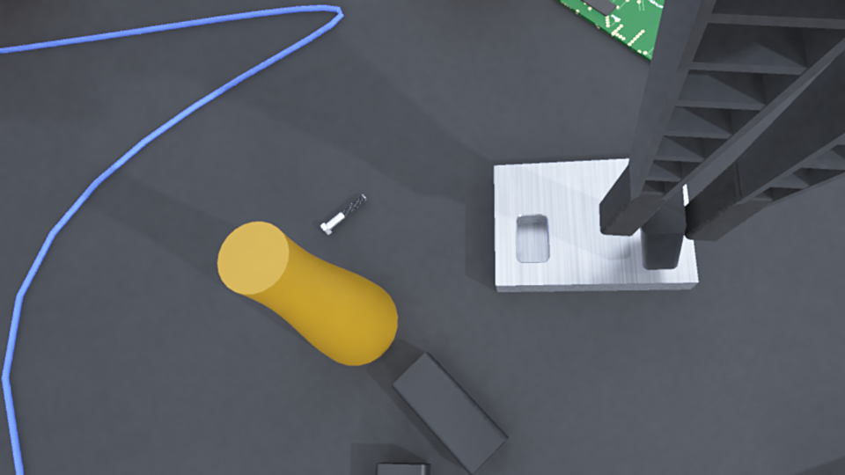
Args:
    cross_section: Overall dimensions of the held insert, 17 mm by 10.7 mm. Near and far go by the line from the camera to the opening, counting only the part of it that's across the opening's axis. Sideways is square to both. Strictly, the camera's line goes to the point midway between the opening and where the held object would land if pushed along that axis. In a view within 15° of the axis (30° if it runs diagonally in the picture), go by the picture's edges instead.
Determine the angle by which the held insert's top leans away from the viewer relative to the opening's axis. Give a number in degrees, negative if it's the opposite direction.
-4
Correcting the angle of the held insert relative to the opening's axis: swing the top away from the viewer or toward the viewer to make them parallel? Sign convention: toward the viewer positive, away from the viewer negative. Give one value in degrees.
-4
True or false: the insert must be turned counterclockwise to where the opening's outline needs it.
True
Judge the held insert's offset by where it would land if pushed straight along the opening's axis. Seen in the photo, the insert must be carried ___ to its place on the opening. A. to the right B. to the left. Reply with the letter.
B
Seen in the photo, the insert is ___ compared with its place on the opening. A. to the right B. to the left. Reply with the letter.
A
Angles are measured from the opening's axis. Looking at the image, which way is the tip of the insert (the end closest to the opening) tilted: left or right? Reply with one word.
right
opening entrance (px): [532, 238]
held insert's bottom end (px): [658, 243]
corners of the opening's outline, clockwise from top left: [516, 215], [547, 214], [549, 261], [517, 262]
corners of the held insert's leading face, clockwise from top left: [639, 219], [675, 217], [678, 269], [642, 270]
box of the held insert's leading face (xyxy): [639, 217, 678, 270]
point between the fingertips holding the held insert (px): [657, 221]
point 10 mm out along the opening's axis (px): [532, 228]
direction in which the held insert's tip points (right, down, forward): [0.34, 0.29, 0.89]
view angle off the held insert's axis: 16°
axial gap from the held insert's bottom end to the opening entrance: 10.3 mm
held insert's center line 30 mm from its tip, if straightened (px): [680, 210]
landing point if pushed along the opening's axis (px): [652, 253]
